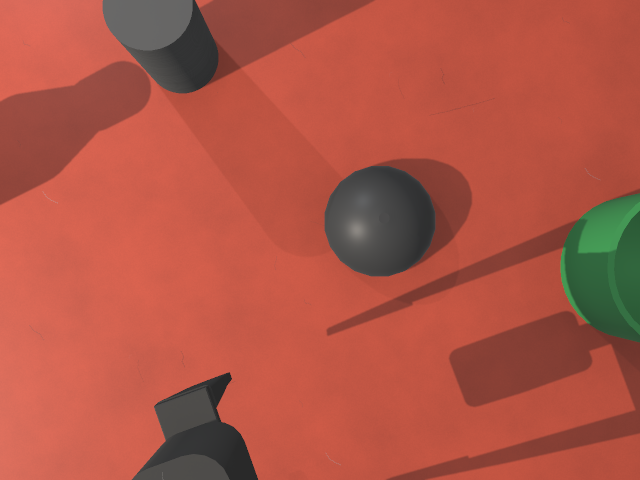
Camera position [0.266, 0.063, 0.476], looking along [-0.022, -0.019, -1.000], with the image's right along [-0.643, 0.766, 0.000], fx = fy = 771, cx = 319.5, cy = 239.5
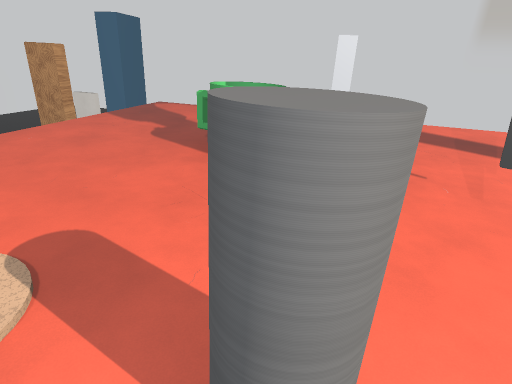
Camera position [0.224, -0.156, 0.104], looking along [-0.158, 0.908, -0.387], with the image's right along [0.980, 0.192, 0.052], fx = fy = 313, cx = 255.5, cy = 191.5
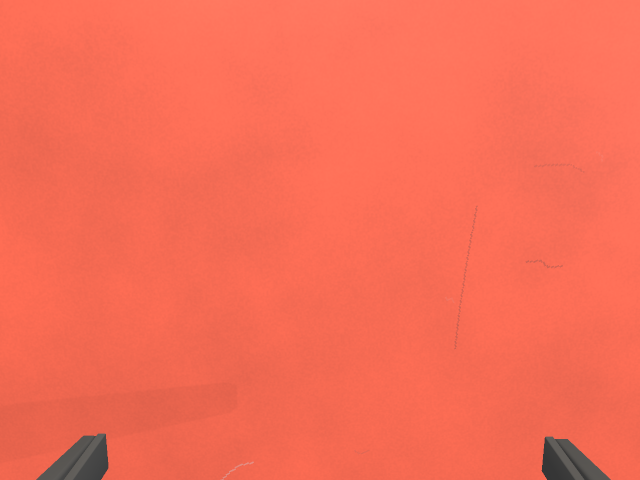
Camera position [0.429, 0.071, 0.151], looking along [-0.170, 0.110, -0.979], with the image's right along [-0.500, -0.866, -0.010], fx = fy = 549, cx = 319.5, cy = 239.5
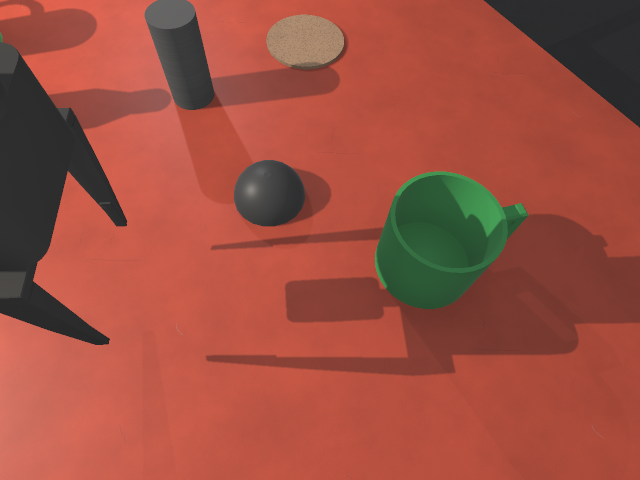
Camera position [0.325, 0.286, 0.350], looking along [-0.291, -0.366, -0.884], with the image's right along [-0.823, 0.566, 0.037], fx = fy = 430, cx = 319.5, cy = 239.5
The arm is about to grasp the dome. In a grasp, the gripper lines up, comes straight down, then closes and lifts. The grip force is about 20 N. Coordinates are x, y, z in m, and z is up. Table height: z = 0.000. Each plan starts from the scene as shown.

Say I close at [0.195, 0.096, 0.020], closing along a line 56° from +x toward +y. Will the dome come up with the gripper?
No.

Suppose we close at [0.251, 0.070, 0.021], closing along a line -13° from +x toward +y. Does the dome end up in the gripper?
No.
